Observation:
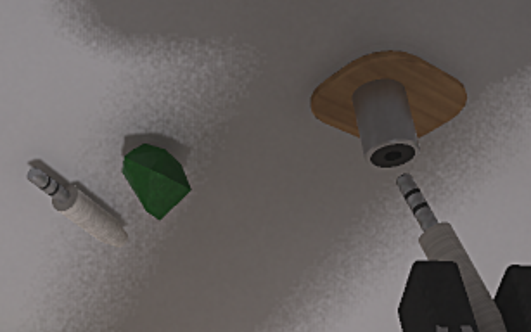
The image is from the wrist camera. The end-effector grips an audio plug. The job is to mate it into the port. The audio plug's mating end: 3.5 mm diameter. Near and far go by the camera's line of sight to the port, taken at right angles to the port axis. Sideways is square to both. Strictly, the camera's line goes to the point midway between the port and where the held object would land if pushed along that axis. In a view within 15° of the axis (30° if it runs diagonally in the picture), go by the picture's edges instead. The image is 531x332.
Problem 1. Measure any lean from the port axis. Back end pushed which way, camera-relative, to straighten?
Away from the camera.
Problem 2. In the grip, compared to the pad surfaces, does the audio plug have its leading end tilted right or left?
Left
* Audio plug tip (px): (402, 177)
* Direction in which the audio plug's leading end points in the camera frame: [-0.30, -0.83, 0.46]
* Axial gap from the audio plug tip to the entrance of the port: 6 mm
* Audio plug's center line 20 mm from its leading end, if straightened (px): (422, 270)
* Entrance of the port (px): (392, 155)
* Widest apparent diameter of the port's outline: 19 px
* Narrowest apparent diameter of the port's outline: 9 px
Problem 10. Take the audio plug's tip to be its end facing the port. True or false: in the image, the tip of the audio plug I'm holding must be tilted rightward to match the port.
True
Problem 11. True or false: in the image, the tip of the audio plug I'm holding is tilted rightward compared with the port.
False
